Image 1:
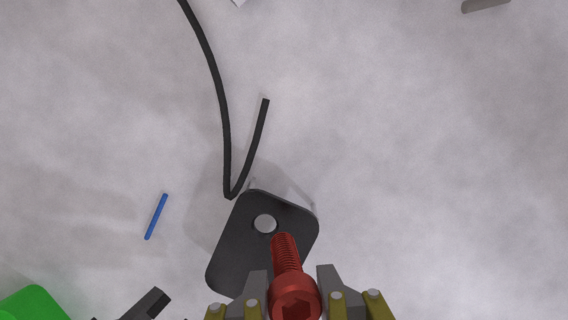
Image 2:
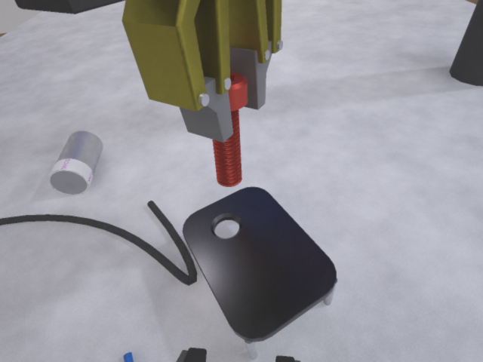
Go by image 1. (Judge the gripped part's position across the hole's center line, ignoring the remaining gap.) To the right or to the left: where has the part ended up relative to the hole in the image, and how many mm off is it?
To the right, 13.2 mm
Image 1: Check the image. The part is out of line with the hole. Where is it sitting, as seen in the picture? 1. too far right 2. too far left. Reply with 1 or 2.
1
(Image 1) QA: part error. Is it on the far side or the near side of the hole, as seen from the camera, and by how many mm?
Near side, 4.3 mm
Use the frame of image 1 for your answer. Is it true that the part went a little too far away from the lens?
No
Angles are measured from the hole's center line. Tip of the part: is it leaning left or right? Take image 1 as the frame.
Left.
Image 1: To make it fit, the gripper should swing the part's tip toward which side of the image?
Right
